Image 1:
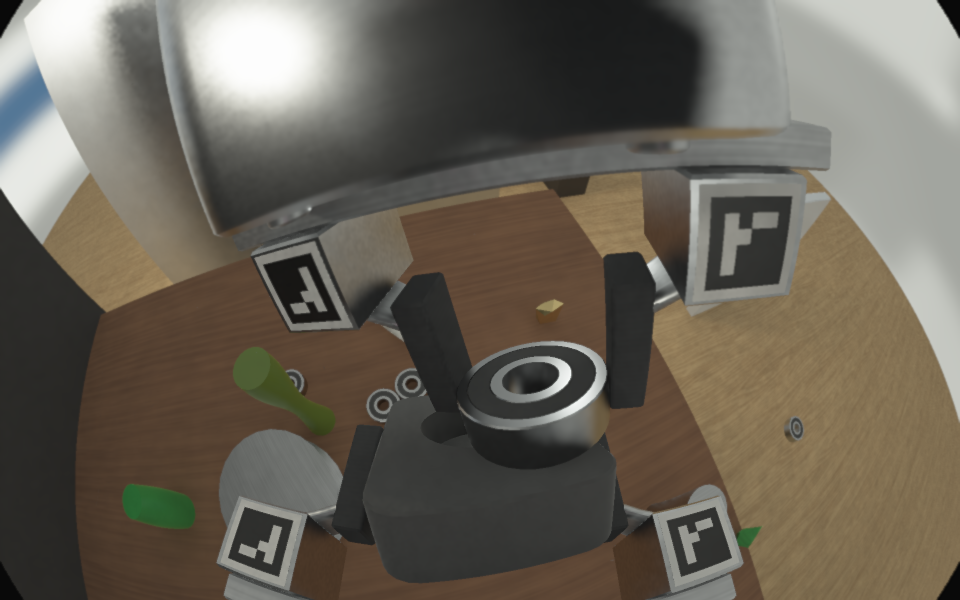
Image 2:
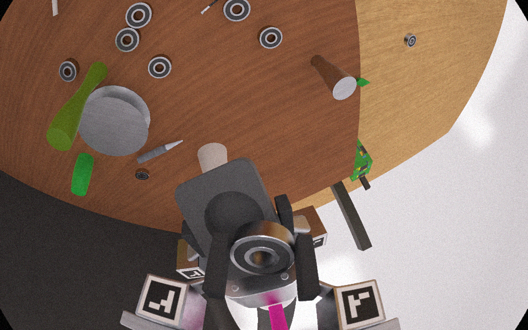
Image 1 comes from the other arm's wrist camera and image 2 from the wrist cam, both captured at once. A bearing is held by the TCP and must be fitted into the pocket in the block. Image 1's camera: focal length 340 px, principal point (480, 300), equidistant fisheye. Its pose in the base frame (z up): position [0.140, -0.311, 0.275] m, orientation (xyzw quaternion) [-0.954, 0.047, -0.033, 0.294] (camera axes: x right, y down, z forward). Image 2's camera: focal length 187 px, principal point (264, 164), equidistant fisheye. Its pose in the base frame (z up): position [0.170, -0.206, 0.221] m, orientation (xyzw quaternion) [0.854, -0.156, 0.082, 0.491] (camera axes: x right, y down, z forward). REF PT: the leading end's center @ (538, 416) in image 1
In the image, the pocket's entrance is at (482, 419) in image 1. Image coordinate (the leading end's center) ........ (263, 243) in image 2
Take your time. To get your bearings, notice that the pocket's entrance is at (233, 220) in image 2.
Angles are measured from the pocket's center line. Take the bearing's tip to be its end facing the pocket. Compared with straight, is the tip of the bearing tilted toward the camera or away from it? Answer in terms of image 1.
The tip is tilted 17° away from the camera.
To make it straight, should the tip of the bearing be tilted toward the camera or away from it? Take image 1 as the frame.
The tip should be tilted 17° toward the camera.
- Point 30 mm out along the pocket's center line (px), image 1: (470, 294)
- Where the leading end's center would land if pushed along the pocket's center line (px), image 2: (263, 238)
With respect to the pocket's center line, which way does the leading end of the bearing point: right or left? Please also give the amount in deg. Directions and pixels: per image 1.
7° right
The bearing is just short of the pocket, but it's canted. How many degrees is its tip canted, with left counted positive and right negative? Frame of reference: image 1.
-7°
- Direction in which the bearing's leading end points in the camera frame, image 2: [0.07, -0.39, 0.92]
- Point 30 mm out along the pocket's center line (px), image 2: (219, 253)
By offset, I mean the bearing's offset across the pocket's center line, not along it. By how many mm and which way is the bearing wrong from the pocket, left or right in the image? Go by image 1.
12.1 mm right
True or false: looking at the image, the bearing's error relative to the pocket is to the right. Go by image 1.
True
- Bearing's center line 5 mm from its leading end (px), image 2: (262, 250)
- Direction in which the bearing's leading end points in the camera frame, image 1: [0.23, 0.93, 0.30]
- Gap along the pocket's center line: 4.6 mm
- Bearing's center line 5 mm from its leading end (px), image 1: (534, 396)
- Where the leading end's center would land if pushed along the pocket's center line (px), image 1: (539, 436)
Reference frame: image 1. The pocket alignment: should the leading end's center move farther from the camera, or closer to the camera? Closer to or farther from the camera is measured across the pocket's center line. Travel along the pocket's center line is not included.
Farther
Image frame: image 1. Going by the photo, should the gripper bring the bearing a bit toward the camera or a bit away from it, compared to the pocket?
A bit away from the camera, 12.3 mm.
